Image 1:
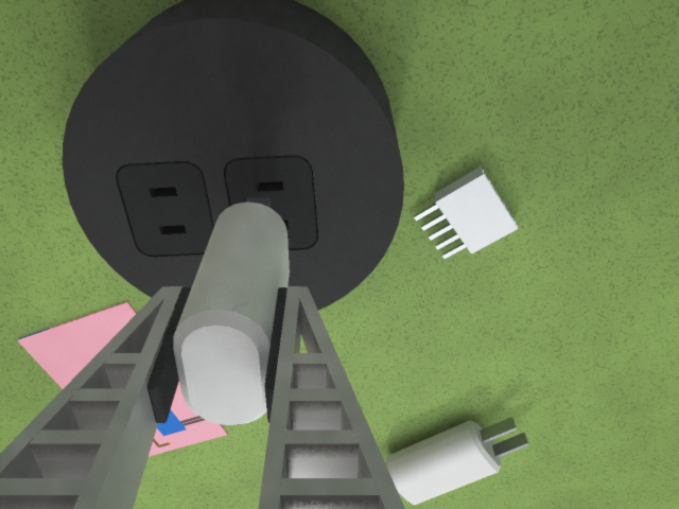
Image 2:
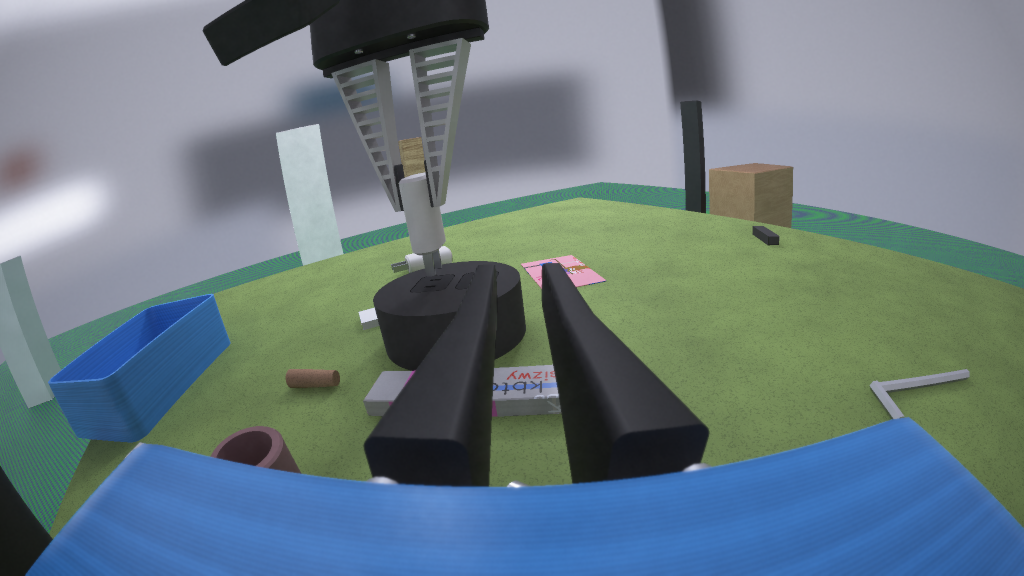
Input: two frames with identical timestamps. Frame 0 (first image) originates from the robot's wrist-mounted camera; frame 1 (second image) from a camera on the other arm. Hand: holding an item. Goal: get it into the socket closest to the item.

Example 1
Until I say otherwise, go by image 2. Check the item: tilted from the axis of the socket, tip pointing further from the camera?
Yes
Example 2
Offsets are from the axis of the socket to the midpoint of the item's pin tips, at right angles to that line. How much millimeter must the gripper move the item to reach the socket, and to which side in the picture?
2.6 mm to the left
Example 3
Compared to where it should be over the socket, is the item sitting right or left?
right
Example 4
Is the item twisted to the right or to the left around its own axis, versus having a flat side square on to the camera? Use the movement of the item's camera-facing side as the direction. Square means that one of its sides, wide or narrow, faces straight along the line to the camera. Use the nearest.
Left
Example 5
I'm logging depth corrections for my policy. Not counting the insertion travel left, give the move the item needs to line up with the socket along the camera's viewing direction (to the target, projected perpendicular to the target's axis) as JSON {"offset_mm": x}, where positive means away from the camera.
{"offset_mm": 0.7}
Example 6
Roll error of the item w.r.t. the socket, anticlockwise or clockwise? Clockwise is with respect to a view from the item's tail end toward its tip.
Clockwise
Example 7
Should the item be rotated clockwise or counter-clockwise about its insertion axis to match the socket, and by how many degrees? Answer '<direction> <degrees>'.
counter-clockwise 3.3
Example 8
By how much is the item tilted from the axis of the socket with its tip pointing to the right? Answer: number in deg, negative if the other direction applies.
1.2
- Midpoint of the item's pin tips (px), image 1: (260, 219)
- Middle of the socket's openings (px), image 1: (272, 206)
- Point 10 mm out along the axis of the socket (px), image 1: (269, 223)
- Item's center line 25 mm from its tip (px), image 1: (249, 267)
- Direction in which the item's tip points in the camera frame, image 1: [0.00, -0.52, 0.86]
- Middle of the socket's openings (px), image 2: (432, 283)
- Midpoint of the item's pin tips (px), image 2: (434, 272)
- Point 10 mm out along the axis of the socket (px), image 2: (430, 268)
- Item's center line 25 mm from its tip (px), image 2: (427, 236)
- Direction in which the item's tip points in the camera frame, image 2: [0.13, 0.91, 0.39]
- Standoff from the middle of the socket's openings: 7.3 mm
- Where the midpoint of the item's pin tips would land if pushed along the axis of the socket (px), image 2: (436, 282)
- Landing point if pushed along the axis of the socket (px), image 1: (263, 207)
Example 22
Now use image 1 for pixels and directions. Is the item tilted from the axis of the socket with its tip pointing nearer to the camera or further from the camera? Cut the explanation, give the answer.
Further
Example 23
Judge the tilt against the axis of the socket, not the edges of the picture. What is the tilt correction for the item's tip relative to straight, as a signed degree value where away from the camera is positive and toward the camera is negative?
-2.6°
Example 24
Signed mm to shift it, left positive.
-2.5 mm
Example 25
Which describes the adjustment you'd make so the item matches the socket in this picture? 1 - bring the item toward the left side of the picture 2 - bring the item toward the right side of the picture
2
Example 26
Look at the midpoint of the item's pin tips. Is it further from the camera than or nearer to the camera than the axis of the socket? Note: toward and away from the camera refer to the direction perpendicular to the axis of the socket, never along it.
Further
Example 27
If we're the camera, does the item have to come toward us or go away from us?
toward us
